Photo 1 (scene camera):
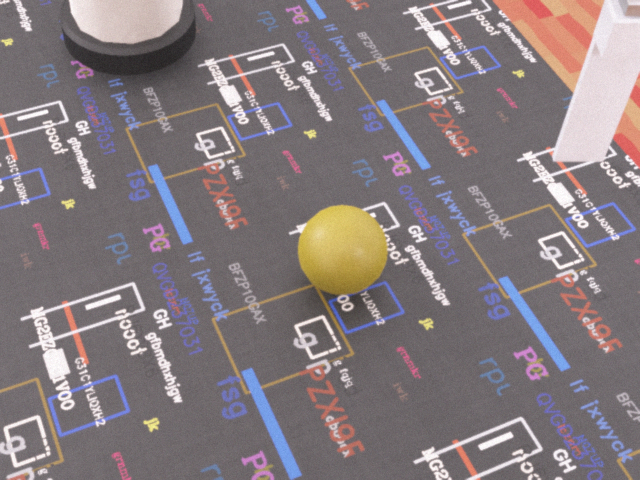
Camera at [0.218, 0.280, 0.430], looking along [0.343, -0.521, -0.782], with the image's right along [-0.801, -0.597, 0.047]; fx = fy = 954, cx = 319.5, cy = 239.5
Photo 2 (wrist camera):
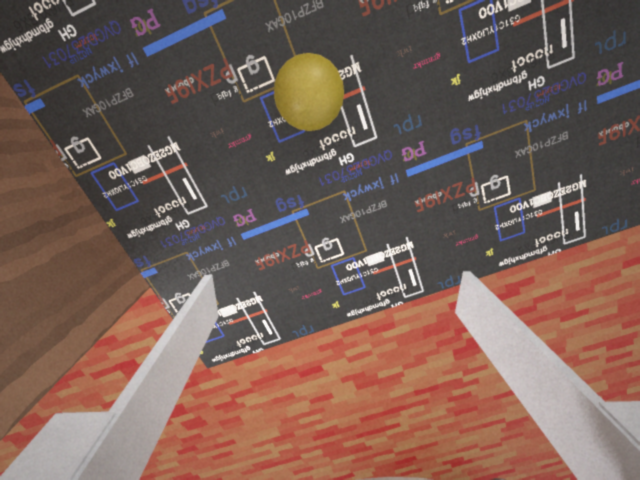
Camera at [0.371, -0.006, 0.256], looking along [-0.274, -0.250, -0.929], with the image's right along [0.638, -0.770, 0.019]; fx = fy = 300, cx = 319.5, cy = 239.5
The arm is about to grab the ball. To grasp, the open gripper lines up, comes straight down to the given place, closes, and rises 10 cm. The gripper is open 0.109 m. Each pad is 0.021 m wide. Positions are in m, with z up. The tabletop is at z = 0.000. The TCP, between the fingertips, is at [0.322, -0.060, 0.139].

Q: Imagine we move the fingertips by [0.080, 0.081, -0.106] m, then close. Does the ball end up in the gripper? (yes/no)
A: no

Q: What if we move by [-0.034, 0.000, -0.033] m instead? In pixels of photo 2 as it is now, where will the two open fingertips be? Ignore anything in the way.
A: [201, 303] and [388, 301]

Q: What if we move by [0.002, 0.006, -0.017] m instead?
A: [219, 267] and [438, 264]

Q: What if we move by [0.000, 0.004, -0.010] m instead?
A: [215, 279] and [443, 276]

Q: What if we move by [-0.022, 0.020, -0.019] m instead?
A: [170, 282] and [384, 279]

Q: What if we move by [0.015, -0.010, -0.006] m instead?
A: [255, 277] and [489, 274]

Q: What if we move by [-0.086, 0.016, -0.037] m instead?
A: [137, 342] and [311, 339]

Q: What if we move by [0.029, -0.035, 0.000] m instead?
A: [318, 294] and [557, 291]

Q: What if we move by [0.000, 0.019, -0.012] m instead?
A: [188, 259] and [420, 256]
